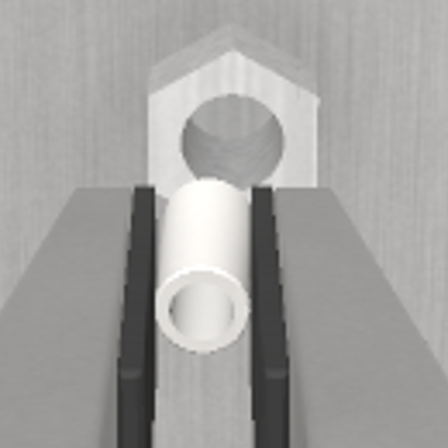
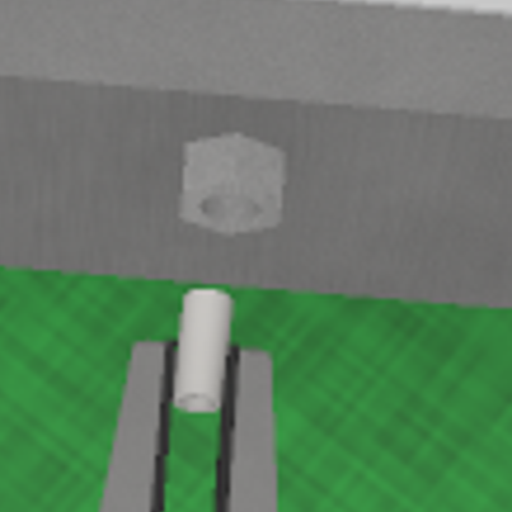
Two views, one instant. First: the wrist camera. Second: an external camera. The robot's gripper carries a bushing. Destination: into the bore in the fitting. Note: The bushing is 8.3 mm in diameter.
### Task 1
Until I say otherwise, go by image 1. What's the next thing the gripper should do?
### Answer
Tilt the bushing's back end 2° closer to the camera, pivoting on its leading end. Shift the bushing 2.5 mm right and 1.2 mm closer to the camera. Then guide it straight in.
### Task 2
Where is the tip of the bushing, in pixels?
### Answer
(208, 219)
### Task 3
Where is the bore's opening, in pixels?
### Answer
(232, 143)
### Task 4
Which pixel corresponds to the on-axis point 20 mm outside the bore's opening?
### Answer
(235, 222)
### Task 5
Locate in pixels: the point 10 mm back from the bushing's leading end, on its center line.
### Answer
(205, 268)
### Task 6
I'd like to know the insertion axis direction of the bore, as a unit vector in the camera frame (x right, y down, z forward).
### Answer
[0.00, -0.38, 0.93]
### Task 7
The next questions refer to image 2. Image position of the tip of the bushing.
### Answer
(208, 299)
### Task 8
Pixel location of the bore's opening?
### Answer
(230, 208)
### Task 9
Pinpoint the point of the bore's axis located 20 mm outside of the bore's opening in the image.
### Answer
(222, 317)
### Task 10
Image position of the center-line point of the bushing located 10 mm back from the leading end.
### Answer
(202, 356)
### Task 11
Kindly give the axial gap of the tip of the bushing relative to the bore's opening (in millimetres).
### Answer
16.4
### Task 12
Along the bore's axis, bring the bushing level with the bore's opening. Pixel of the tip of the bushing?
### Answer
(215, 210)
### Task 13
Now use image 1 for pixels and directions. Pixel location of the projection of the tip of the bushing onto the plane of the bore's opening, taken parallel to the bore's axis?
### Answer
(208, 155)
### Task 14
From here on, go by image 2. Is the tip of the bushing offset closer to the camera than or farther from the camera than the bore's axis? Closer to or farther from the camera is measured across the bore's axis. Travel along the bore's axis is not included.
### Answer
Farther
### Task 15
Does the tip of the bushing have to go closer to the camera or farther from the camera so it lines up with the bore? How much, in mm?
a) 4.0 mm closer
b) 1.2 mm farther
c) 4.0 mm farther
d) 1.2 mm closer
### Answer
d
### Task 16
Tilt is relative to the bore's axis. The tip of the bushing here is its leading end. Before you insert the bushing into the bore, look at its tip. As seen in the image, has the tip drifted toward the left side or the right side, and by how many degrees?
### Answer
The right side, 2 degrees
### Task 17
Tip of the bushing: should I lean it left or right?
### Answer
Left.
